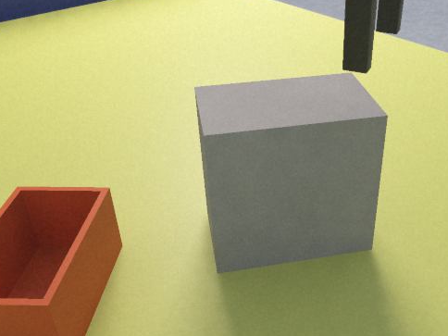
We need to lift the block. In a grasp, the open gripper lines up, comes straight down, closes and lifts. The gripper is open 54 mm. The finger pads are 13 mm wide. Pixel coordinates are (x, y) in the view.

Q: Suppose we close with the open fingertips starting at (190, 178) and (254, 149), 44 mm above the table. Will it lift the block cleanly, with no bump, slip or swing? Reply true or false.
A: false
